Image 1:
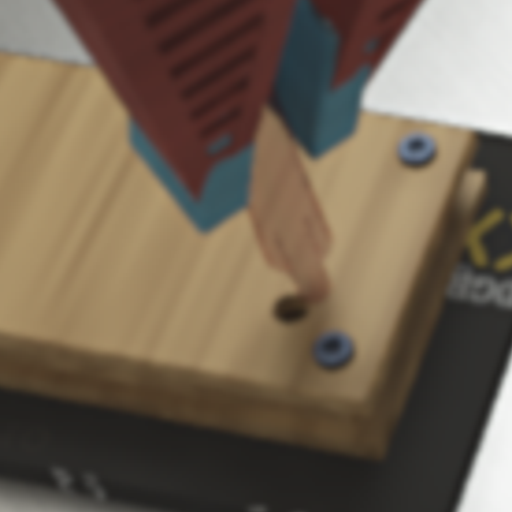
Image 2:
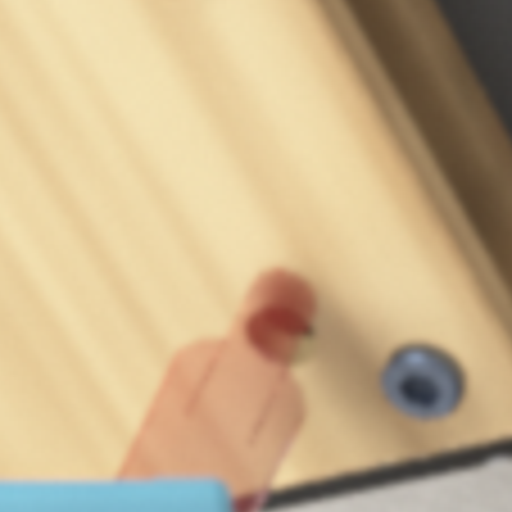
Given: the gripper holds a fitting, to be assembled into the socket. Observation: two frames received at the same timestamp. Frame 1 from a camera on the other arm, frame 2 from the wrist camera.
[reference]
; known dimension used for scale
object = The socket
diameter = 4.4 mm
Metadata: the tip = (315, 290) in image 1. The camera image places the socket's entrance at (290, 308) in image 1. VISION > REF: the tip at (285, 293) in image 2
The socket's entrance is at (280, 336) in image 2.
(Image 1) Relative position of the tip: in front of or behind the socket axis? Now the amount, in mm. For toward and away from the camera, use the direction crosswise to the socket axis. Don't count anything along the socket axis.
Behind, 1.2 mm

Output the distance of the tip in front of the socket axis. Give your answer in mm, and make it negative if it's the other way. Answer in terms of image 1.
-1.2

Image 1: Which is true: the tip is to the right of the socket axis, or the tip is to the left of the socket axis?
Right

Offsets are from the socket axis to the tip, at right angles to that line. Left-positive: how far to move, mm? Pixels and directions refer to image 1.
3.2 mm

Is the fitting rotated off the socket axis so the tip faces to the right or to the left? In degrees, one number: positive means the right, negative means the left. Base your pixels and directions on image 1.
2

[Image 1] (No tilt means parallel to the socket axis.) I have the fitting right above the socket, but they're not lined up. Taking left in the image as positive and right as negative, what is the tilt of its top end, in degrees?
2°

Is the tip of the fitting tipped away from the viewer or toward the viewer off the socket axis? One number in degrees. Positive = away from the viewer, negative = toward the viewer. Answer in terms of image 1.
1

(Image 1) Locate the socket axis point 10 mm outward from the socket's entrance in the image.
(273, 254)

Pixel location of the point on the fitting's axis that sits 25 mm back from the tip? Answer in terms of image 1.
(262, 154)

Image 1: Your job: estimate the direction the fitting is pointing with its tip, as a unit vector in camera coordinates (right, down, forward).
[0.09, 0.59, 0.80]

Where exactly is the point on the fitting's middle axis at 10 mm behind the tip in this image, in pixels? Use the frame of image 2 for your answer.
(229, 407)

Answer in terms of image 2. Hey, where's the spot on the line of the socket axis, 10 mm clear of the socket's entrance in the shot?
(225, 445)

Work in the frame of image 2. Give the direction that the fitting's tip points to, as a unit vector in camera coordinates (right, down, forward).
[0.40, -0.63, 0.66]

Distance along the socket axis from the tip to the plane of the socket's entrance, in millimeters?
0.2 mm

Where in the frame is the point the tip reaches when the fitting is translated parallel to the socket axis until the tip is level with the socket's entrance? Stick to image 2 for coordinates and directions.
(287, 291)

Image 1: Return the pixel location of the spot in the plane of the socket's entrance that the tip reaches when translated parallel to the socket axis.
(315, 291)
